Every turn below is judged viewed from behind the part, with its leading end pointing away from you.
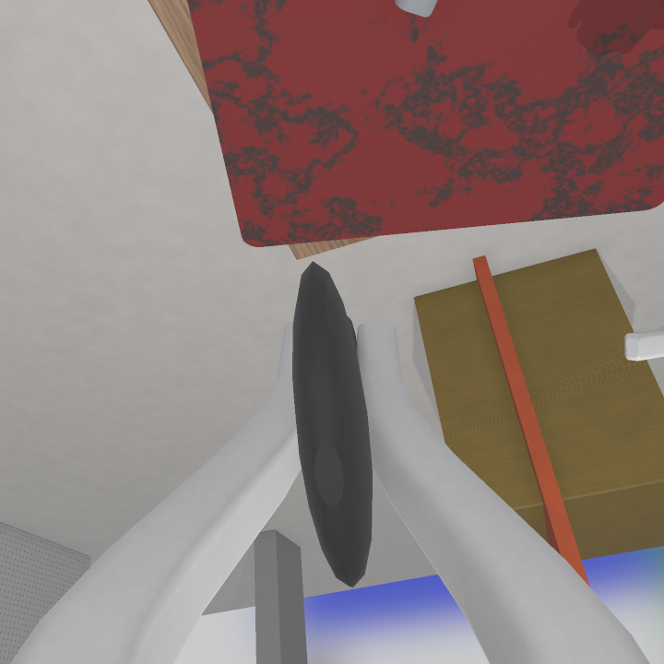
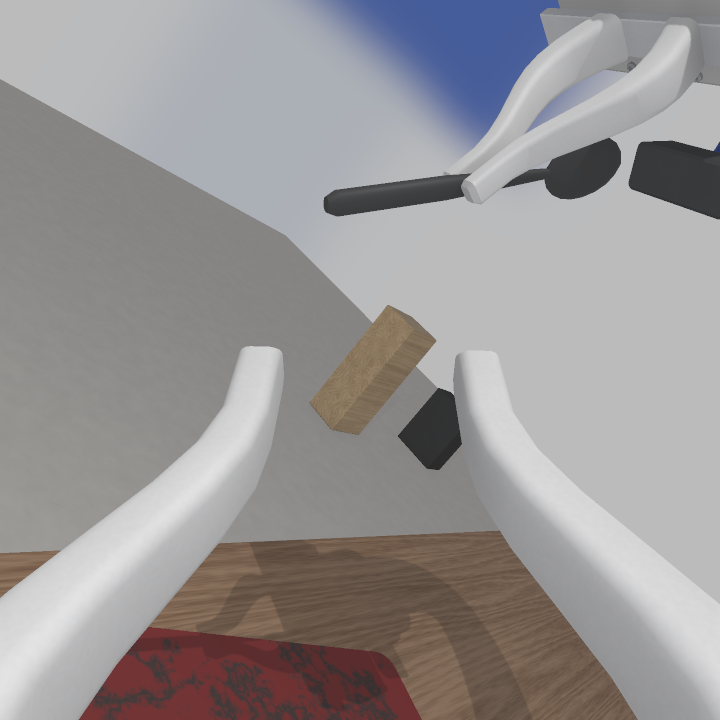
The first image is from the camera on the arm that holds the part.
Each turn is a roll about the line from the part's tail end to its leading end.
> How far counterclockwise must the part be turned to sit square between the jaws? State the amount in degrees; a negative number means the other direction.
-9

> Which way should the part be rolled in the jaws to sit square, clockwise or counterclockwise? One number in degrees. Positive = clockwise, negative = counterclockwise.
9
